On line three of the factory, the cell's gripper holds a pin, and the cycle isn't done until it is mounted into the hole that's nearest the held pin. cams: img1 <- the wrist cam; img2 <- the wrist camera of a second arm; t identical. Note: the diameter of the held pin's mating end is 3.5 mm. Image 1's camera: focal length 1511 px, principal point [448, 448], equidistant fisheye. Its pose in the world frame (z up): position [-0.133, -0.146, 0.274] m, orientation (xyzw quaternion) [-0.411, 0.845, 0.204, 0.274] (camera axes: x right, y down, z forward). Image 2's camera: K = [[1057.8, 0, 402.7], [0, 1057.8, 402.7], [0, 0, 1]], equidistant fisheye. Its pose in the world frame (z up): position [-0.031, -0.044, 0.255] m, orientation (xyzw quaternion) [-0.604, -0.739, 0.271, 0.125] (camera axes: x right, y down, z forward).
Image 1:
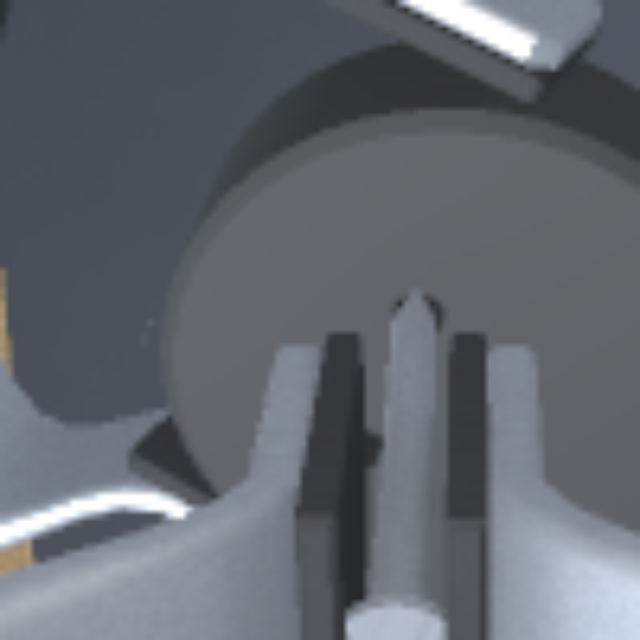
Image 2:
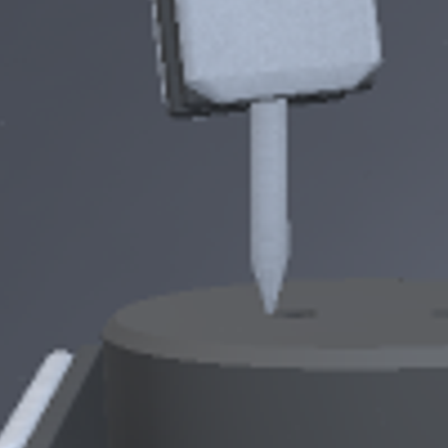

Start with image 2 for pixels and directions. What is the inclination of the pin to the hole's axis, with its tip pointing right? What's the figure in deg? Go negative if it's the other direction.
0
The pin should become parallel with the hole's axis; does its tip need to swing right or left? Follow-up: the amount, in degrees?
0 deg
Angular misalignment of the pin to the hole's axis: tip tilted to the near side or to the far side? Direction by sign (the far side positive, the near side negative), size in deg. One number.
-3
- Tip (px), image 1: [416, 290]
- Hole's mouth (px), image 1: [418, 315]
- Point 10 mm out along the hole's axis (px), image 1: [408, 385]
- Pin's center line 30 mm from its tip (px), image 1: [402, 537]
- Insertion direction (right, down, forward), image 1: [0.07, -0.61, 0.79]
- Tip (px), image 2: [270, 313]
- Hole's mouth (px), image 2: [295, 313]
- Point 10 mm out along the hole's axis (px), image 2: [294, 208]
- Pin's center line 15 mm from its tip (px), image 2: [268, 154]
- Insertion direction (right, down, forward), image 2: [0.00, 0.97, 0.23]
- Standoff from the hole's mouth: 0.2 mm
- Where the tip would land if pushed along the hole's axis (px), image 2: [270, 315]
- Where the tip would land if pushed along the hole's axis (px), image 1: [416, 289]
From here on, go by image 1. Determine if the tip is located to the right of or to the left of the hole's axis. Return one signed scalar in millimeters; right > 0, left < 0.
-0.5
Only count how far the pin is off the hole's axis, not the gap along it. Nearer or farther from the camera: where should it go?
farther
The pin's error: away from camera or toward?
Toward the camera.
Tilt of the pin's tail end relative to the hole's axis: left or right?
Right
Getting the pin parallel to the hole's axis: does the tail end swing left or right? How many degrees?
Left, 3 deg
